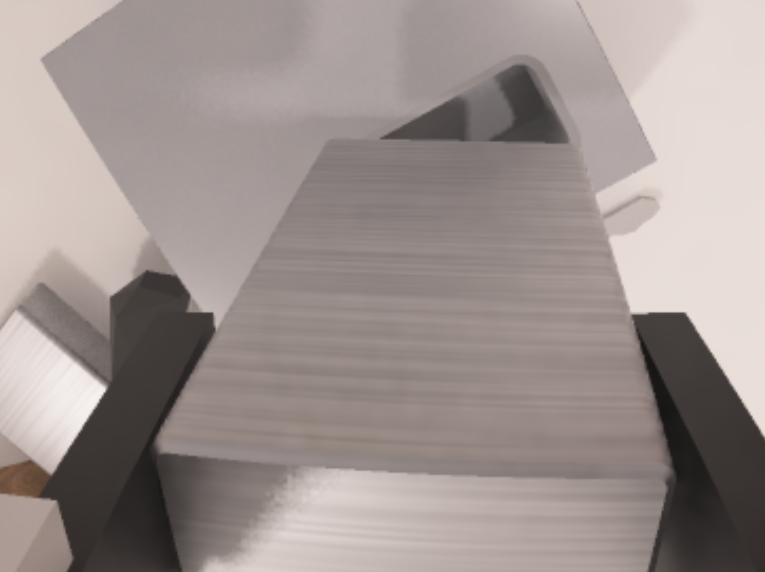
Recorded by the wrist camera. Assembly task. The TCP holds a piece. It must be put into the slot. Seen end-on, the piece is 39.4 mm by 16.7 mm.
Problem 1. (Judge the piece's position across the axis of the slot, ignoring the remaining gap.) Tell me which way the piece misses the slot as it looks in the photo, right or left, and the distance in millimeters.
Left, 1.0 millimeters
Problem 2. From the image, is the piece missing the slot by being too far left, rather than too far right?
Yes
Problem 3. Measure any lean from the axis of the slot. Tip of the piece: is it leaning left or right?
Right.
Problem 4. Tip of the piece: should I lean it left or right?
Left.
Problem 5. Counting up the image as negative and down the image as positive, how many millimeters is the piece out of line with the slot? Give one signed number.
-1.8 mm
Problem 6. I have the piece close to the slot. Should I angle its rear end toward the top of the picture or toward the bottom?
Top
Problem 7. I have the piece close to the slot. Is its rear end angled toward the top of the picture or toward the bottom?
Bottom
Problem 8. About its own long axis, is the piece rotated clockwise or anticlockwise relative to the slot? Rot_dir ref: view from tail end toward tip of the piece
clockwise
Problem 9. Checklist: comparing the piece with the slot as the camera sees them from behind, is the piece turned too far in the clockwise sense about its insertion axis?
Yes
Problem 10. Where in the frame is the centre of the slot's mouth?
(452, 159)
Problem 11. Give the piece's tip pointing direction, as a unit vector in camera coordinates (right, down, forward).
[0.10, -0.37, 0.92]
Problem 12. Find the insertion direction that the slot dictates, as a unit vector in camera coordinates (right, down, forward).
[0.03, -0.30, 0.95]
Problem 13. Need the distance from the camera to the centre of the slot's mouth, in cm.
15.5 cm
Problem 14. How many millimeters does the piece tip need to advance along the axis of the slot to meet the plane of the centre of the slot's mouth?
Can't tell exactly when looking along the axis: probably 23 to 39 mm. A look from the side would help.
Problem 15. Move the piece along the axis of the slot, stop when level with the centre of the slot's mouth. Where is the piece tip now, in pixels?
(447, 149)
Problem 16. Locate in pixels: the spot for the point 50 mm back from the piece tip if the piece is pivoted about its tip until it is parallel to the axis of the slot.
(466, 336)
